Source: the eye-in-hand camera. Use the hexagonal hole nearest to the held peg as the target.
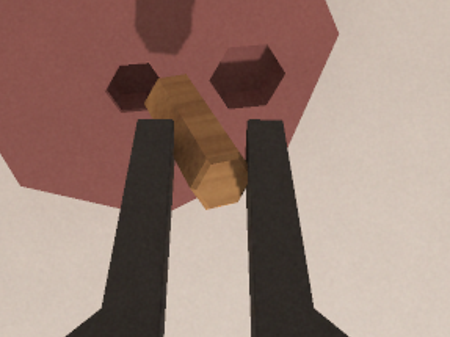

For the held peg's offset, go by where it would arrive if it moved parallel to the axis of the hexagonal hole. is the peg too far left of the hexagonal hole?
no

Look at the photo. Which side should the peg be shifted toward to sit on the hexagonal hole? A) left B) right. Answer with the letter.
A

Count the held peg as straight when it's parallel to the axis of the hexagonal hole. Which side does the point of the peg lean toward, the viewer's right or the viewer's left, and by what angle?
The viewer's left, 10°

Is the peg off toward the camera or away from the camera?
toward the camera

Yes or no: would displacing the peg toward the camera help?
No

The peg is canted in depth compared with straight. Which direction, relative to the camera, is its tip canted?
Toward the camera
